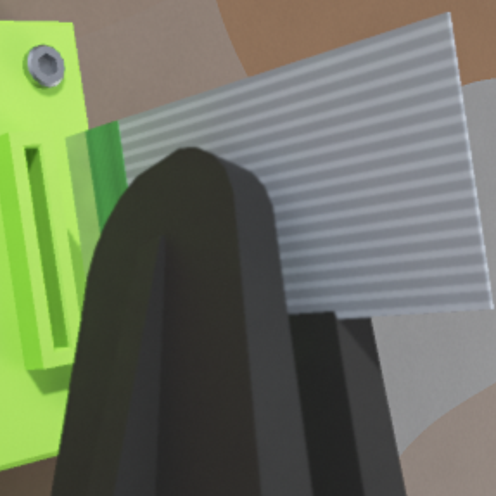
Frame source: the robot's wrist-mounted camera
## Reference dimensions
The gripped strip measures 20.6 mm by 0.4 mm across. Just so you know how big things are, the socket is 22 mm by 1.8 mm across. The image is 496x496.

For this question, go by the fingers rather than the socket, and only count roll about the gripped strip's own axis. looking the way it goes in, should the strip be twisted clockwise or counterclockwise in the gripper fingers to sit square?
clockwise
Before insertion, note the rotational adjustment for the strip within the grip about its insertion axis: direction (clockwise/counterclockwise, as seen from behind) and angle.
Clockwise, 24°
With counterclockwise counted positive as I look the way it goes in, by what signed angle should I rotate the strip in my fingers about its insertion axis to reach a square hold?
-24°
